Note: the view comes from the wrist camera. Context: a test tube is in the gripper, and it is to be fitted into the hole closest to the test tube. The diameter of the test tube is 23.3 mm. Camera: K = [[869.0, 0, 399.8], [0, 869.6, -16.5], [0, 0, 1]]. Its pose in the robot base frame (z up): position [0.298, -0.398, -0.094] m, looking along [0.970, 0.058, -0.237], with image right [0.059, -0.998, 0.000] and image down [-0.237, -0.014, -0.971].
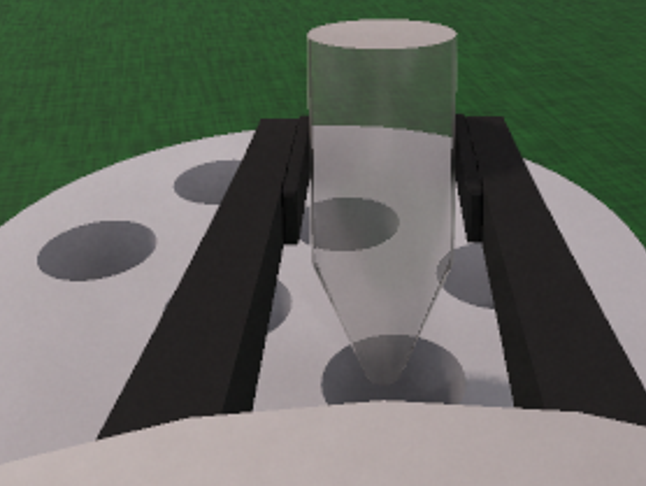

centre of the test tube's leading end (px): (383, 374)
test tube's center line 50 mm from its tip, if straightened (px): (382, 89)
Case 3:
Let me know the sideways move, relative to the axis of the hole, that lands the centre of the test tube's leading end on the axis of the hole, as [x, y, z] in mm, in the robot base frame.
[1.5, -1.6, 0.0]
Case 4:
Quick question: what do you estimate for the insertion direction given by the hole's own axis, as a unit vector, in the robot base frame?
[0.00, 0.00, -1.00]
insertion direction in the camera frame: [0.00, 0.97, 0.24]
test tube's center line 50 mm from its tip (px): (382, 80)
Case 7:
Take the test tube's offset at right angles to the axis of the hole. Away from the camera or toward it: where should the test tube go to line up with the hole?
Away from it
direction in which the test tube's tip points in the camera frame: [0.00, 0.99, 0.14]
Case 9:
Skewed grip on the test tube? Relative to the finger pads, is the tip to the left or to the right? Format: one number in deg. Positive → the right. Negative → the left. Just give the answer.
0
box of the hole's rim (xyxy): [321, 334, 465, 433]
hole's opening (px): (393, 379)
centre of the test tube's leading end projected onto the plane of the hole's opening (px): (383, 385)
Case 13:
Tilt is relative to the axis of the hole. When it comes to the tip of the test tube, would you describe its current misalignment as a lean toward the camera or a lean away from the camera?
Toward
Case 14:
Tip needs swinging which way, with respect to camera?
Away from the camera.
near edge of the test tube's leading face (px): (383, 384)
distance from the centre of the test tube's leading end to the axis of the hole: 2.2 mm
